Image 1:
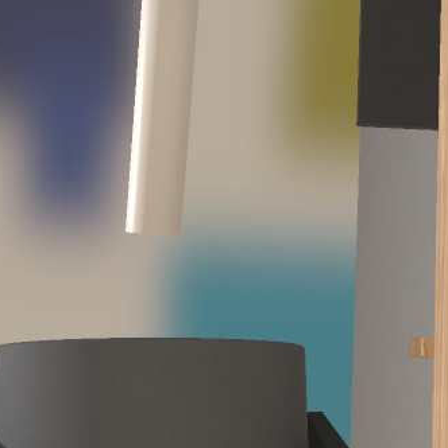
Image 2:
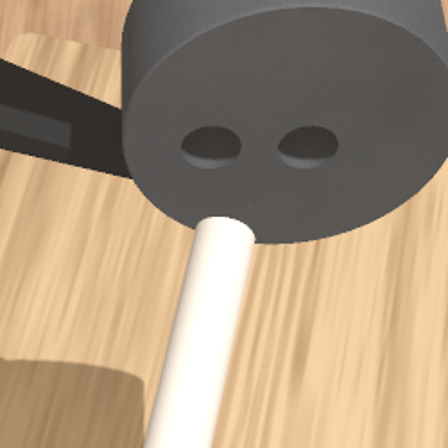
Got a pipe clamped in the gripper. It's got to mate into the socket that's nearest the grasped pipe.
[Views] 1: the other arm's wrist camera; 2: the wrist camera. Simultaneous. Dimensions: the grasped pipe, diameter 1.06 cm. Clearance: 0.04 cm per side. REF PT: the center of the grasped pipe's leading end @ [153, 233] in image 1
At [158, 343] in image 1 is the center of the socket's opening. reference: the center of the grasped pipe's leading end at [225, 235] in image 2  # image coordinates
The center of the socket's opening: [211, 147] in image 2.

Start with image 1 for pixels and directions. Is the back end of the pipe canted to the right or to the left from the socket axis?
right
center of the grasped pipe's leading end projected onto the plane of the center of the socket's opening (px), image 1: [153, 344]
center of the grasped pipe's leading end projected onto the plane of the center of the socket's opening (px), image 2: [219, 144]
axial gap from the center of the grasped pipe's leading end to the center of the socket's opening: 21.1 mm

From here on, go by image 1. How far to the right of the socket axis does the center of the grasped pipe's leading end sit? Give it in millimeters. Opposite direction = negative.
-0.9

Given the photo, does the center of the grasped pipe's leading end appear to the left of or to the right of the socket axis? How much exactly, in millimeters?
left, 0.9 mm
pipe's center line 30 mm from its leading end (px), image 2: [191, 385]
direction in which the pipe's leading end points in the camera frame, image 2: [0.21, -0.89, 0.41]

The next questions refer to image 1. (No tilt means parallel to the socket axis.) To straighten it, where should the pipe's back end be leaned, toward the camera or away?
It should be leaned away from the camera.

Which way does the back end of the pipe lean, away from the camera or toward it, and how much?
Toward the camera, 13 degrees.
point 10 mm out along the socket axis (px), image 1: [158, 290]

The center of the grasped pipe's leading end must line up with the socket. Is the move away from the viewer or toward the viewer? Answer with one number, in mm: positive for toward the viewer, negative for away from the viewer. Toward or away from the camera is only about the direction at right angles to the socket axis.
1.5

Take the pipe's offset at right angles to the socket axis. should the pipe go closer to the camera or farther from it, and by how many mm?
closer to the camera, 1.5 mm
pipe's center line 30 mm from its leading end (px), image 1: [165, 74]
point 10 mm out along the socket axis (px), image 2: [213, 189]
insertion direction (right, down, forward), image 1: [0.00, 0.99, -0.16]

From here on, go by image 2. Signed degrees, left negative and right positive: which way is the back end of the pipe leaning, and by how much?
-14°
